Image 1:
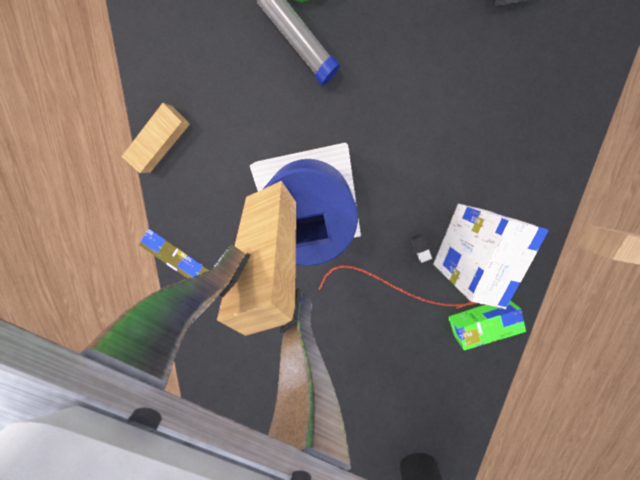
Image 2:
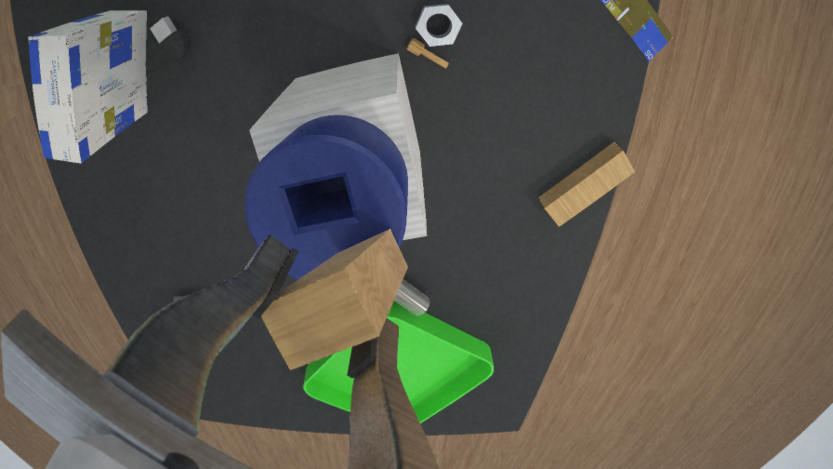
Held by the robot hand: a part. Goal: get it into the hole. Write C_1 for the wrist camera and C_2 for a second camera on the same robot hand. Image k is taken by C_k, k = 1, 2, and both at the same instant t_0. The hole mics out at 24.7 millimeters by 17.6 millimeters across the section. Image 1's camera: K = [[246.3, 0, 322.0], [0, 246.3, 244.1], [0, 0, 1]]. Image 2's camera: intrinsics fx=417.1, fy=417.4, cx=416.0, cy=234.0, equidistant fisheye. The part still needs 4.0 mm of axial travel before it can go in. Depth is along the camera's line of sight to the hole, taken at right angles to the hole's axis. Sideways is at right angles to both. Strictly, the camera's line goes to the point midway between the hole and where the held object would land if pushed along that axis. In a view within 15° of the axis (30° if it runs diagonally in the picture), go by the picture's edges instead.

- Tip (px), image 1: (271, 199)
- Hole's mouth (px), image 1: (307, 231)
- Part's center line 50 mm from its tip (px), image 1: (263, 265)
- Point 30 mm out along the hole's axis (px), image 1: (304, 253)
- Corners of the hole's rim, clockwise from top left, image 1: (285, 222), (323, 215), (328, 239), (292, 246)
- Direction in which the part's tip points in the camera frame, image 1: [-0.07, -0.73, 0.68]
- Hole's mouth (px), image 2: (318, 204)
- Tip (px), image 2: (372, 259)
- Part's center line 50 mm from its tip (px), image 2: (343, 291)
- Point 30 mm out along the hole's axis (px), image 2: (299, 240)
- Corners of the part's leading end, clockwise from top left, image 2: (337, 253), (390, 228), (408, 266), (355, 289)
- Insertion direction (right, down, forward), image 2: [0.00, -0.46, 0.89]
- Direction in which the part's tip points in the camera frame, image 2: [0.06, -0.12, 0.99]
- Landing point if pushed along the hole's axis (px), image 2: (373, 255)
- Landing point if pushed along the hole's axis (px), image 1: (272, 197)
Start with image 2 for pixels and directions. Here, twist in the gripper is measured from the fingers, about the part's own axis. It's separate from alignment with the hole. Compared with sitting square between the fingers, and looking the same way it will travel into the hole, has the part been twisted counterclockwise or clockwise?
clockwise
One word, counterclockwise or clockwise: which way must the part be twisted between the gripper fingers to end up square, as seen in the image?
counterclockwise
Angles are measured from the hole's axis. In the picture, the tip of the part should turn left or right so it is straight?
left
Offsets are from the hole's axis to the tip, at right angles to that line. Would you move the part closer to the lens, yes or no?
Yes
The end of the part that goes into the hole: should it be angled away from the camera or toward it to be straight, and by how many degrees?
Toward the camera, 18°
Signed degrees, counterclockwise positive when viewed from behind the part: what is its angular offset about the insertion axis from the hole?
+14
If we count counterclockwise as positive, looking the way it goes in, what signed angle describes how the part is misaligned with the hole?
14°
